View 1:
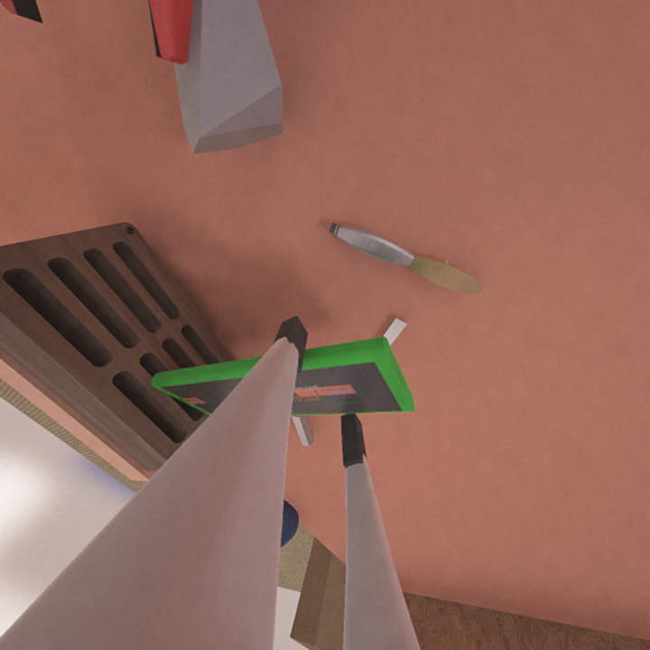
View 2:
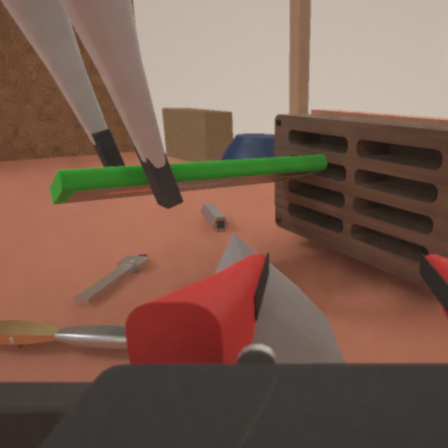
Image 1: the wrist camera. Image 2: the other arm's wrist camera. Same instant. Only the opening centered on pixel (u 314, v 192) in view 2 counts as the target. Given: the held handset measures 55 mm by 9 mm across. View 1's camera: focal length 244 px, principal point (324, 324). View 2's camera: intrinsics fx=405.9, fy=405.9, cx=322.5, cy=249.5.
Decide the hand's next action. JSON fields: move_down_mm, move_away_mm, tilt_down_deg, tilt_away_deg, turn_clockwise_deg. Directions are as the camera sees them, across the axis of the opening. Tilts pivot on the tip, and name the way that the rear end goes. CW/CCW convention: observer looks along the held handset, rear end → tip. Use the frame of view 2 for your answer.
{"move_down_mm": 16.2, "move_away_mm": -6.9, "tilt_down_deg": 1, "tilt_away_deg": -4, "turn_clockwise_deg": 19}

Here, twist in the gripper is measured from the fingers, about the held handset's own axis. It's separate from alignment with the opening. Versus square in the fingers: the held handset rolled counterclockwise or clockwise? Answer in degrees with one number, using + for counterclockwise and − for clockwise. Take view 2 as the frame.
+18.8
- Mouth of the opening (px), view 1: (192, 371)
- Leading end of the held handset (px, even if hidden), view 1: (189, 397)
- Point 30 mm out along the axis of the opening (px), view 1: (221, 364)
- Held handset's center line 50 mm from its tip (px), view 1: (247, 392)
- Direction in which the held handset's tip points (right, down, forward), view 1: [-0.89, 0.18, 0.42]
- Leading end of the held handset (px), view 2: (301, 169)
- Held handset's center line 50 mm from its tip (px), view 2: (231, 174)
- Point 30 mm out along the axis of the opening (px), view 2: (277, 198)
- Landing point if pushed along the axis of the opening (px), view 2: (304, 168)
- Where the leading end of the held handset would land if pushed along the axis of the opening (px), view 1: (187, 397)

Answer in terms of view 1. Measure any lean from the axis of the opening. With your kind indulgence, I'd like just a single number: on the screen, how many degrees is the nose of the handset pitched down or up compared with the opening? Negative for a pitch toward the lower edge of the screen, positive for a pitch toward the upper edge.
+3.4°

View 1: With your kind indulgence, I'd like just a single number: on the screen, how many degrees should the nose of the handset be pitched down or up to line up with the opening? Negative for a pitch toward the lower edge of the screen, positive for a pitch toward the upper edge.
-3.4°
